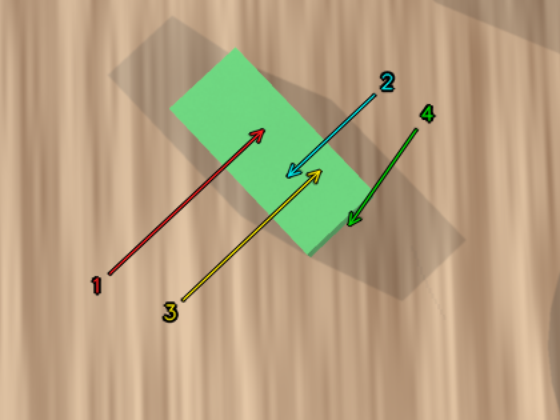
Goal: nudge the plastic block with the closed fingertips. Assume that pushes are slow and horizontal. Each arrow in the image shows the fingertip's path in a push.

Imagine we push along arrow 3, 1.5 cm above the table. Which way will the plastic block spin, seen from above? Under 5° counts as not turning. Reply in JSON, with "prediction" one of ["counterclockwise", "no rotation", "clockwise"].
{"prediction": "counterclockwise"}
